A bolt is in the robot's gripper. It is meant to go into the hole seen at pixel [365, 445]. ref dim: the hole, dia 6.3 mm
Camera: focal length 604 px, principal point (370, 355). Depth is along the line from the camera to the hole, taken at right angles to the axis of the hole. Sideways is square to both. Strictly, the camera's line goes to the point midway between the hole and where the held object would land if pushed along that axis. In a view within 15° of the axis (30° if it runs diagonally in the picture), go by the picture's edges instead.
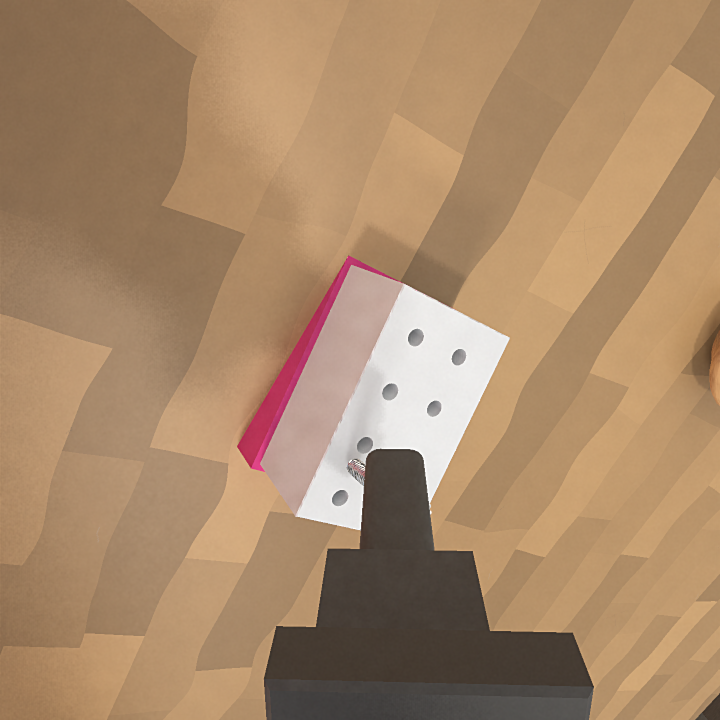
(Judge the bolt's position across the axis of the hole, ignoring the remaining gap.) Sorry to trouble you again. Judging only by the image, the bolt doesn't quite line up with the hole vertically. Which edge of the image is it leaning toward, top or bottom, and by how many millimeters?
Bottom, 8 mm
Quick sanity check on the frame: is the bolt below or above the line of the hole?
Below
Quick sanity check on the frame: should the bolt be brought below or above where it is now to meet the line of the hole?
Above
